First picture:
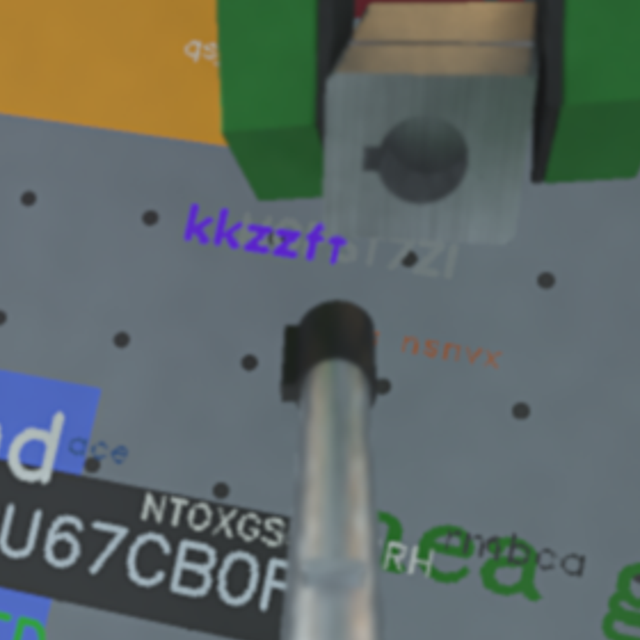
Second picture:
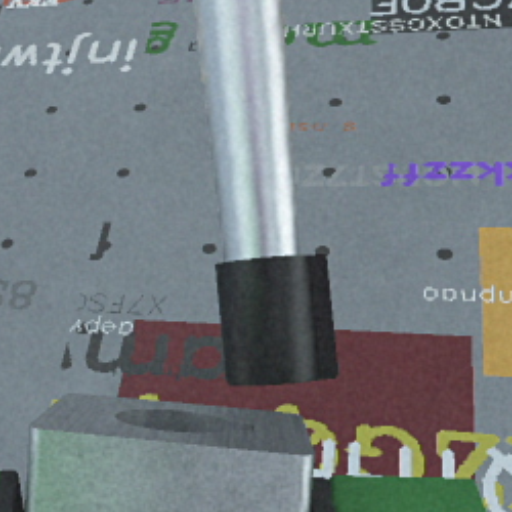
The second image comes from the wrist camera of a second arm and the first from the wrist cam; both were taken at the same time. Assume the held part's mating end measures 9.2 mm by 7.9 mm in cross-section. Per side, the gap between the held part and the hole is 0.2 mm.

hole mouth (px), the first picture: [422, 160]
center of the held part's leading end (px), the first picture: [335, 331]
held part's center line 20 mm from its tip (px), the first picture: [334, 456]
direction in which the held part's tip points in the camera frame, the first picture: [0.13, -0.69, 0.71]
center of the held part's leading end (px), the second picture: [273, 382]
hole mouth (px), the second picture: [174, 420]
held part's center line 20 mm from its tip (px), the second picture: [251, 151]
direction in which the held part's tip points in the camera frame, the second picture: [0.08, 1.00, -0.05]
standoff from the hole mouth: 1 mm
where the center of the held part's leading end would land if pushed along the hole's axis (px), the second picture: [272, 392]
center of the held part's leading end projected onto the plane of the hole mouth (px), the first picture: [337, 327]
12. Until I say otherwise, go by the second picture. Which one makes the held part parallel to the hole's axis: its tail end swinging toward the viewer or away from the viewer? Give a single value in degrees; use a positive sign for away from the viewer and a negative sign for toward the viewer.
-5
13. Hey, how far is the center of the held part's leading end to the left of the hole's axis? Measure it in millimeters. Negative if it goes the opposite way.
-7
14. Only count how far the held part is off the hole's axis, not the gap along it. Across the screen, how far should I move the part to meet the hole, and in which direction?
7 mm to the left
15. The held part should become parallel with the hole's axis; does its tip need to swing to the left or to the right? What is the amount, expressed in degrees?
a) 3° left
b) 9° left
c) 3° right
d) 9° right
b
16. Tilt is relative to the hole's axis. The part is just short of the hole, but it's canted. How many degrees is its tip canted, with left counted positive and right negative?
-9°
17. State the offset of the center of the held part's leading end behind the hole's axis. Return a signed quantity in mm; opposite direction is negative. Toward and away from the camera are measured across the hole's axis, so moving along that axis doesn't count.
18
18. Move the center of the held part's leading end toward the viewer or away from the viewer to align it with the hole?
toward
